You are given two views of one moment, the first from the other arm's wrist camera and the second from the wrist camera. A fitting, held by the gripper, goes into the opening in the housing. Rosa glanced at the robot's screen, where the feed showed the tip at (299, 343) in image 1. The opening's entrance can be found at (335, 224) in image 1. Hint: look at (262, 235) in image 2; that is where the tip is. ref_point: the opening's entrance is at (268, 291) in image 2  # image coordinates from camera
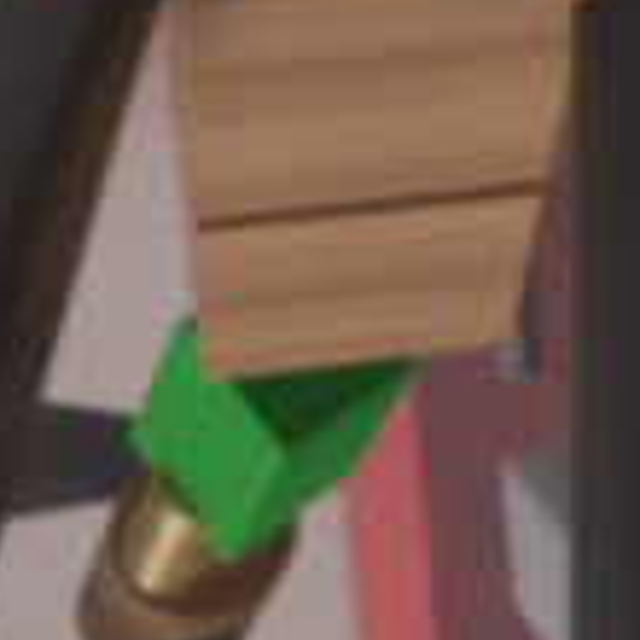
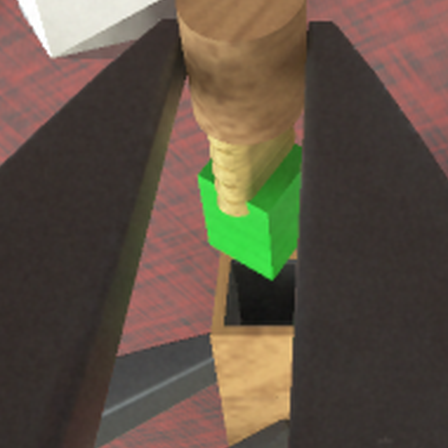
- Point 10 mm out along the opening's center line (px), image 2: (265, 257)
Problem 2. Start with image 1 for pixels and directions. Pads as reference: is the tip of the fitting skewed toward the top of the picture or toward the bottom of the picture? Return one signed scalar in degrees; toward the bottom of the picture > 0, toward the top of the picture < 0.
0
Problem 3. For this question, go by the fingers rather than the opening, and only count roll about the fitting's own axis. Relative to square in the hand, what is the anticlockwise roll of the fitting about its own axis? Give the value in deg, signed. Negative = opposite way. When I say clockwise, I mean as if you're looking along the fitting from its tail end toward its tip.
-31
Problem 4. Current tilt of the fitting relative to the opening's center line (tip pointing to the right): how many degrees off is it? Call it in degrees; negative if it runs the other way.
11
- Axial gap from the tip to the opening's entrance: 1.83 cm
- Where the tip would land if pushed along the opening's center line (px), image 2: (268, 300)
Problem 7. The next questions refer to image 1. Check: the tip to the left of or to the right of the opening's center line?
Left
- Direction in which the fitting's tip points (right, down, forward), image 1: [0.29, -0.51, -0.81]
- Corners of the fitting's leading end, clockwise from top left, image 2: (253, 194), (311, 226), (272, 279), (212, 245)
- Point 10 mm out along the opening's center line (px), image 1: (330, 291)
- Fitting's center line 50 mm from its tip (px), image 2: (246, 42)
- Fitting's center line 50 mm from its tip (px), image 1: (182, 572)
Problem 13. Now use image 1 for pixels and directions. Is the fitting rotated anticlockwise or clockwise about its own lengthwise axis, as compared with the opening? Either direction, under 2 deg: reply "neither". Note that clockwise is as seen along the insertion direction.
Clockwise
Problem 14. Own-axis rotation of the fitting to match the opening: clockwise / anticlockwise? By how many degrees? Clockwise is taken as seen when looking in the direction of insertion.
Anticlockwise, 31 deg
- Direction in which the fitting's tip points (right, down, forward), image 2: [-0.01, 0.61, 0.79]
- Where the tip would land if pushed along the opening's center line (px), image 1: (304, 226)
